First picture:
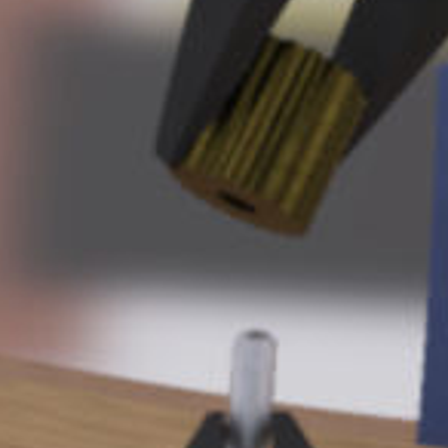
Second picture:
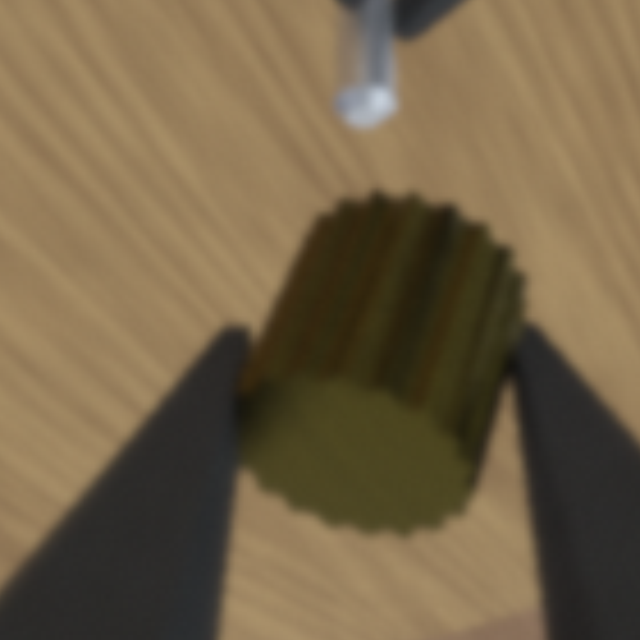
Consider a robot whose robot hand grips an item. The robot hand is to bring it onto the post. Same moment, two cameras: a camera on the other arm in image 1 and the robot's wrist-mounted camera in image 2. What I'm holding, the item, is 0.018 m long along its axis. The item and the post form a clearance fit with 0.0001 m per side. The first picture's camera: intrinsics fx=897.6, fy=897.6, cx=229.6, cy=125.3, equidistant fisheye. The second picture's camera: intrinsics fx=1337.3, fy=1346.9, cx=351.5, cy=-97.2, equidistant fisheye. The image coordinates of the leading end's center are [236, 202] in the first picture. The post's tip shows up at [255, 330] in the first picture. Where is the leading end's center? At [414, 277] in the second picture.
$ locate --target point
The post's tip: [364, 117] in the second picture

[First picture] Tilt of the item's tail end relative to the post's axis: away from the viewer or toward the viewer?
Away
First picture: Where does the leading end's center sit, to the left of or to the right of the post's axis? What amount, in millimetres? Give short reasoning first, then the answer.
Leading end at [236, 202], post at [255, 330]
Gap along the axis ≈ 14.8 mm
Pushed straight on, it lands at [227, 327]
Its miss has a component of 28.5 px to the left
Scale that way ≈ 8.59 px/mm
Offset = 28.5 / 8.59 = 3.3 mm
Answer: 3.3 mm left
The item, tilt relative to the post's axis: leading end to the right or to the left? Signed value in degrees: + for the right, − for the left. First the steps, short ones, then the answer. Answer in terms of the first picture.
Leading end at [236, 202]
10 mm back along its center line: [271, 129]
If it were straight, that would be at [242, 121]
The difference has a component of 29.9 px to the right
At about 8.25 px/mm, that's 29.9 / 8.25 = 3.6 mm
Its tail end leans asin(3.6 / 10) = 21° that way, so its leading end points to the left
Answer: -21
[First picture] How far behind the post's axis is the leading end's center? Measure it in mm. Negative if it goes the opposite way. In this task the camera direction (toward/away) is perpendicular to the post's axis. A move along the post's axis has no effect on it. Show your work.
The first picture: leading end at [236, 202], post at [255, 330]
The second picture: leading end at [414, 277], post at [364, 117]
Let g be the gap along the axis, d the offset away from the first picture's camera, and s the offset to the right in the first picture
s ≈ -3.3 mm
In the first picture it looks 14.9 mm out along the axis: 1.0 g - 0.06 d = 14.9
In the second picture it looks 3.8 mm across the axis (right is positive): -0.7 d - 0.71 s = 3.8
Solving: g = 14.8 mm, d = -2.1 mm
Answer: -2.1
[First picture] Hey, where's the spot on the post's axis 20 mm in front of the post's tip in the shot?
[266, 166]
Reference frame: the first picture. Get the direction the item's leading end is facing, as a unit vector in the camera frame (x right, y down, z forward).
[-0.43, 0.86, -0.28]
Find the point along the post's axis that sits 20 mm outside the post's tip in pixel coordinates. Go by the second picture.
[365, 332]
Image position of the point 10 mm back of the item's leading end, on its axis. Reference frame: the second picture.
[378, 373]
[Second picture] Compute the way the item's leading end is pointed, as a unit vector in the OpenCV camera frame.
[0.29, -0.49, 0.82]
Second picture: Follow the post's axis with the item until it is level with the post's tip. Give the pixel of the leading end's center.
[409, 123]
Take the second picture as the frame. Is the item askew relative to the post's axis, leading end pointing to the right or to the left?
Right
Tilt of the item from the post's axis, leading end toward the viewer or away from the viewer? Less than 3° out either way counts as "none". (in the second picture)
Away
